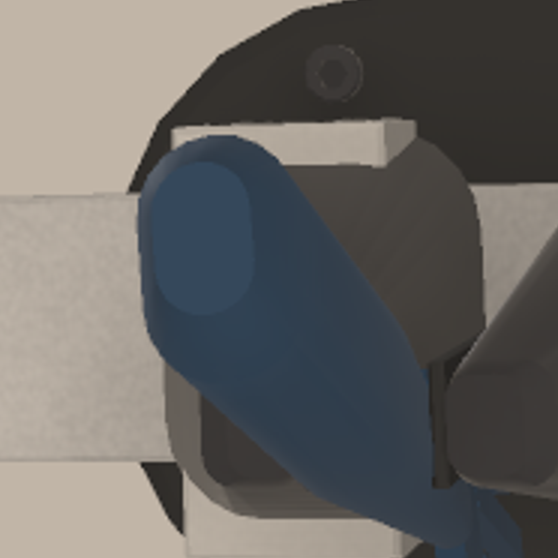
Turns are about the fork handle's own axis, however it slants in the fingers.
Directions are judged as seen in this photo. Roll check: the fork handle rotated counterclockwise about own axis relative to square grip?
Yes
